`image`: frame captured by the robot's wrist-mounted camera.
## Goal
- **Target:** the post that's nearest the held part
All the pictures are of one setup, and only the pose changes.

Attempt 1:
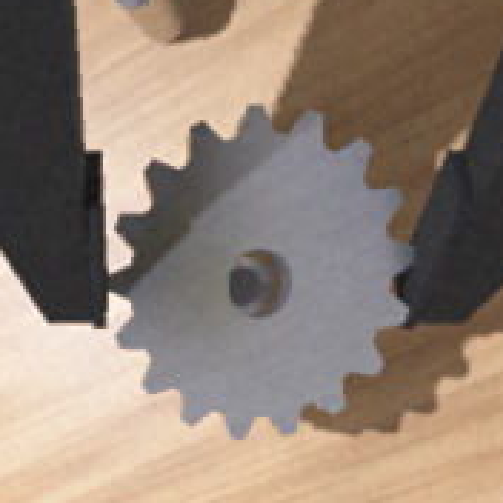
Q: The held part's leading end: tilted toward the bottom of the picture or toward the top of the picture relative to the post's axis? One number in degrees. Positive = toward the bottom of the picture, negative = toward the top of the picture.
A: -1
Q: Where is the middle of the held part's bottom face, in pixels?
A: (251, 285)
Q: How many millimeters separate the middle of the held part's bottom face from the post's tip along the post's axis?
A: Unclear from nearly end-on: about 2 to 18 mm. A look from the side would help.

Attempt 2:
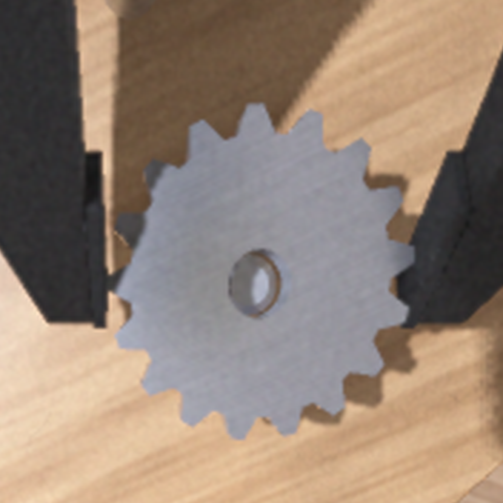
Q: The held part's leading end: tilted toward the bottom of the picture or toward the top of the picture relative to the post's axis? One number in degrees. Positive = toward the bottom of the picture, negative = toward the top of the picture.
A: 0
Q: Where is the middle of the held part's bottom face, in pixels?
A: (251, 285)
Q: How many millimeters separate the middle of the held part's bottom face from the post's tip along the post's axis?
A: Unclear from nearly end-on: about 0 to 13 mm. A look from the side would help.

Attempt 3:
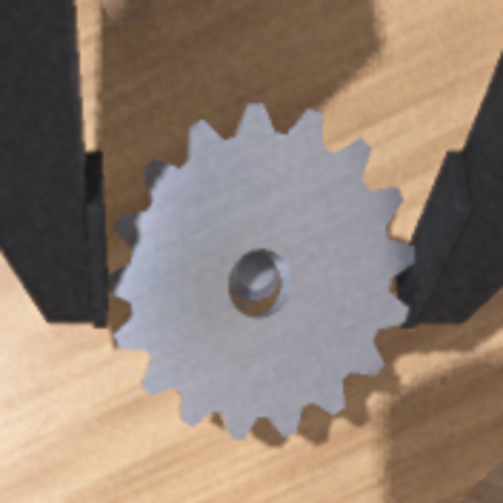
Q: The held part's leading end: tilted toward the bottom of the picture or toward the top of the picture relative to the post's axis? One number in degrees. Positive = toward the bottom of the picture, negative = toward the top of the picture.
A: -7
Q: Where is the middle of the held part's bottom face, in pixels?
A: (251, 285)
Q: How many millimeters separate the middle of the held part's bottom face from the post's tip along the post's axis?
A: Unclear from nearly end-on: about 0 to 14 mm. A look from the side would help.

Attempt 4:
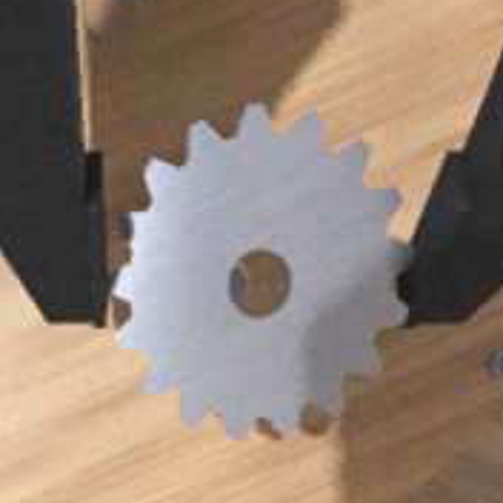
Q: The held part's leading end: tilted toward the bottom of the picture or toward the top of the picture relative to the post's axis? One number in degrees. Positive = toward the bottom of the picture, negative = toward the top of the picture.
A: -3
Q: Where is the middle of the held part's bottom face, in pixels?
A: (251, 285)
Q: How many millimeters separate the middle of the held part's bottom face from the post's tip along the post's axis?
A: Unclear from nearly end-on: about 7 to 23 mm. A look from the side would help.

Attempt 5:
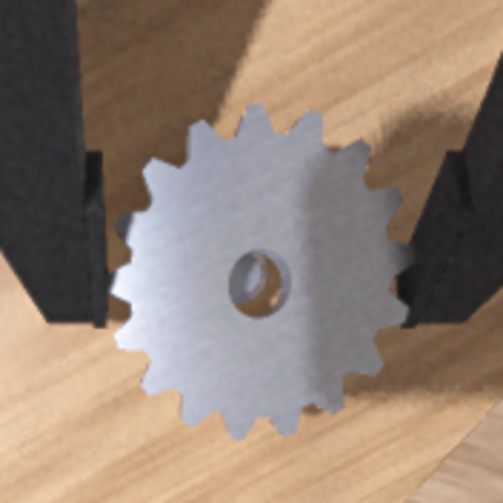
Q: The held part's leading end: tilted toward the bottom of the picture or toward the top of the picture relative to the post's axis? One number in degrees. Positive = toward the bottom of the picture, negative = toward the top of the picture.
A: 1
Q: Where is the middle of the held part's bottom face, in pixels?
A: (251, 285)
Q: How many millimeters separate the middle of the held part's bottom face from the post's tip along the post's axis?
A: Unclear from nearly end-on: about 1 to 16 mm. A look from the side would help.

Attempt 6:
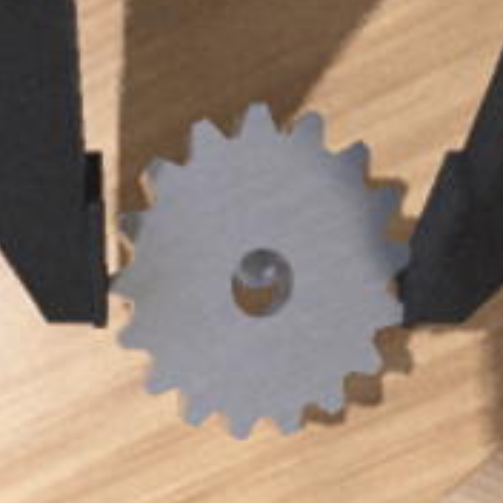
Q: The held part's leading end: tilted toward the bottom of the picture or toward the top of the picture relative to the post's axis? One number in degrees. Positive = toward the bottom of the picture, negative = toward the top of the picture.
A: 0
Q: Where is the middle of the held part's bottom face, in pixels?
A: (248, 285)
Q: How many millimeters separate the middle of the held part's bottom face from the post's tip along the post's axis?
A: Unclear from nearly end-on: about 0 to 15 mm. A look from the side would help.

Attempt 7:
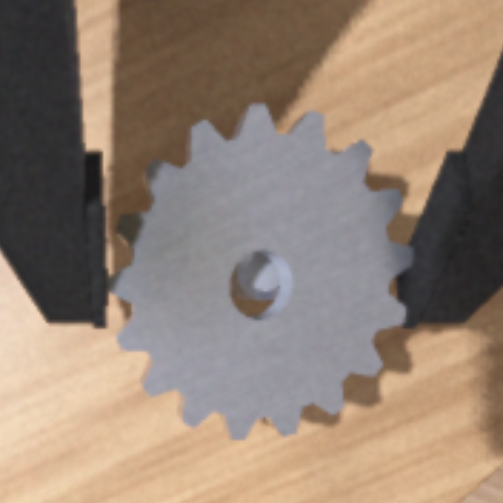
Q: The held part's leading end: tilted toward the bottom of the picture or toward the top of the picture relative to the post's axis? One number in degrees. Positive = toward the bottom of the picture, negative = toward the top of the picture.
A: -2
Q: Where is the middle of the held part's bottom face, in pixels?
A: (250, 284)
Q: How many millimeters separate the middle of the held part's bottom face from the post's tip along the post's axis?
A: Unclear from nearly end-on: about 0 to 13 mm. A look from the side would help.

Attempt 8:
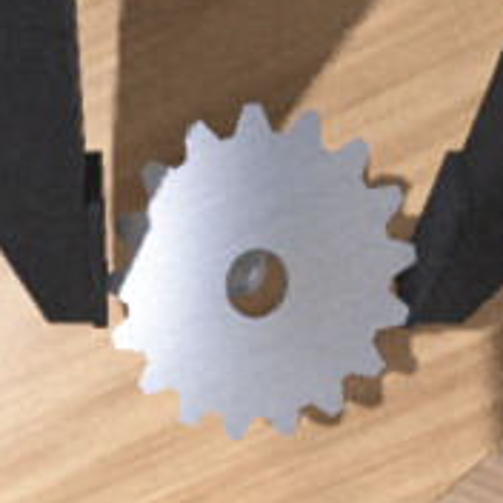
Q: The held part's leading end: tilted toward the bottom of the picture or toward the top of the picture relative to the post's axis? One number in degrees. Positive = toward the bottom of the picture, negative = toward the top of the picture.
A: 0
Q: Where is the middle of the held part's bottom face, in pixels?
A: (254, 285)
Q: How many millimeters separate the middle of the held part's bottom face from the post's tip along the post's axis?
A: Unclear from nearly end-on: about 0 to 13 mm. A look from the side would help.
